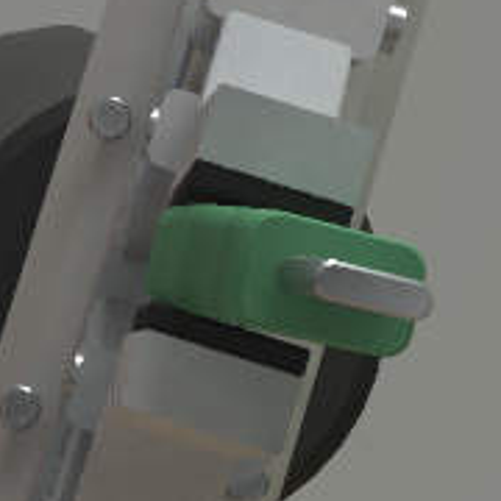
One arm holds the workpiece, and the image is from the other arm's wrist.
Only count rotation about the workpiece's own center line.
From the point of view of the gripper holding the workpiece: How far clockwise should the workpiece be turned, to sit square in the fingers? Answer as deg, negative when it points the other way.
-4
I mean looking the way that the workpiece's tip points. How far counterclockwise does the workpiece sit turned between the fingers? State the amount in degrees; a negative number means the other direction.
-4
